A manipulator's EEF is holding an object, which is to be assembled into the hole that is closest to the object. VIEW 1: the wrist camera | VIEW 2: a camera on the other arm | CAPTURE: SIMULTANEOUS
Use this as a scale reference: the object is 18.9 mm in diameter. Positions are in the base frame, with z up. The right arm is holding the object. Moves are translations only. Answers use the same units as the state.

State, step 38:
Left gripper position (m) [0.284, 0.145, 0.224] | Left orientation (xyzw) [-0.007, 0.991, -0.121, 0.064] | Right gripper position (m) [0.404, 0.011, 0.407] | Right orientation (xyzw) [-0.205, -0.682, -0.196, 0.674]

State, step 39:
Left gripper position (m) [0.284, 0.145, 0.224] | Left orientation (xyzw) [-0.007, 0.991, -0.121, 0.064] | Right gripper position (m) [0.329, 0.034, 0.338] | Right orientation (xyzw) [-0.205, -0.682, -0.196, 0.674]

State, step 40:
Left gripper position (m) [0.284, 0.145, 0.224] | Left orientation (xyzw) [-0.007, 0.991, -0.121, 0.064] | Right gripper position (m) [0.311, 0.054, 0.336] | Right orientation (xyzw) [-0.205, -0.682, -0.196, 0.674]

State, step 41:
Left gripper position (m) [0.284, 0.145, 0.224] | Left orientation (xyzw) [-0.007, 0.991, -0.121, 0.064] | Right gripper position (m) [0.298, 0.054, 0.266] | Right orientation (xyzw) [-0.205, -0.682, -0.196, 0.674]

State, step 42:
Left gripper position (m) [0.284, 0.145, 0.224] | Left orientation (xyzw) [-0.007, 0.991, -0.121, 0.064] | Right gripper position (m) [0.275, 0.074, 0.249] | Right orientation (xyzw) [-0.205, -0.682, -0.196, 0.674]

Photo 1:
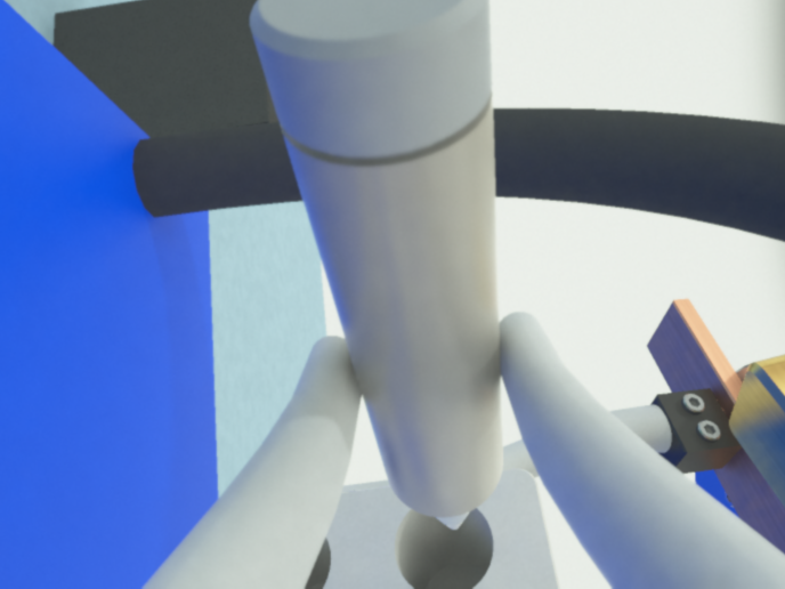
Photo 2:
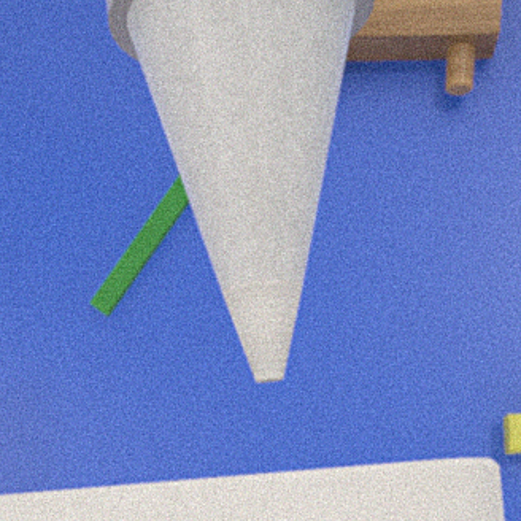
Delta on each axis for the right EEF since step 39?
[-0.054, 0.040, -0.089]
